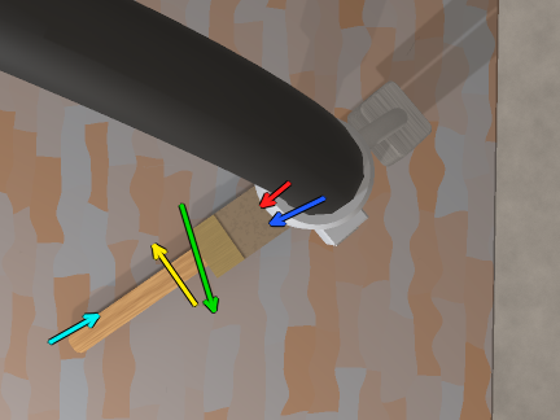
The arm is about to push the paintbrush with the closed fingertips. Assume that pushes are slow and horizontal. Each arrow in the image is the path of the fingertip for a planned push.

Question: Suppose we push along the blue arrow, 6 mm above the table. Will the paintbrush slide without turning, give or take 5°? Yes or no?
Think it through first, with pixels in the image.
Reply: The push goes from (323, 198) to (272, 223).
In the image, it goes mostly left.
The center of mass is at (194, 260).
The push's line passes through the center of mass.
Pushing left, through the center of mass, slides it with almost no turn.
Answer: Yes
